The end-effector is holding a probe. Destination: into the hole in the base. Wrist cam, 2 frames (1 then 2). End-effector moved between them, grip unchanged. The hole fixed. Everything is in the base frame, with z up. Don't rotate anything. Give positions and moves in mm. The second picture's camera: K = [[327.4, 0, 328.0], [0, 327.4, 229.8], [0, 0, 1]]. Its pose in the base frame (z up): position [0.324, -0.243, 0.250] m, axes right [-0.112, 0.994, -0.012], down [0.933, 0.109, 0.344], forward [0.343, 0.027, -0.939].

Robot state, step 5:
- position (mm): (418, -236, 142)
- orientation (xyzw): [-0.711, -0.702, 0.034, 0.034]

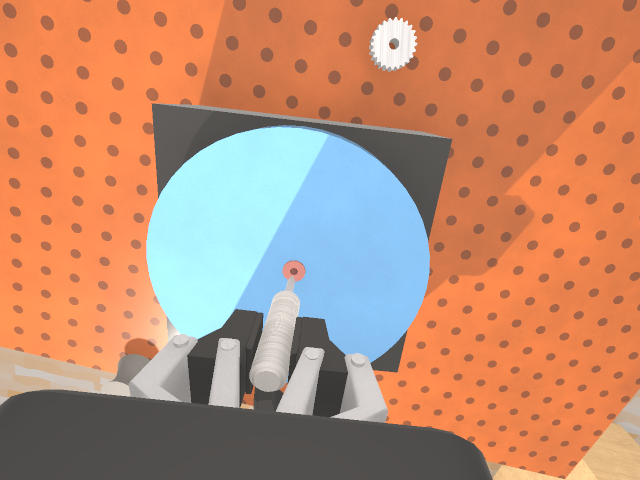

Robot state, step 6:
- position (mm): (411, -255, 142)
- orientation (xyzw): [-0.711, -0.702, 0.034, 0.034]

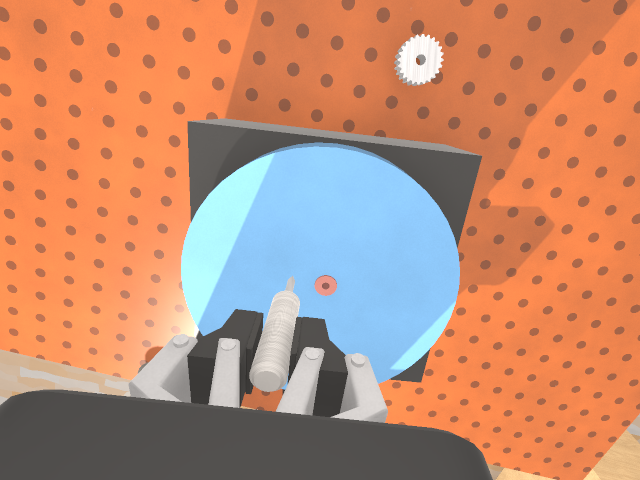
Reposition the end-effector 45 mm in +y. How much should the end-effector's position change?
(0, 45, 0)

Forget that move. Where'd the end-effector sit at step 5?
(418, -236, 142)
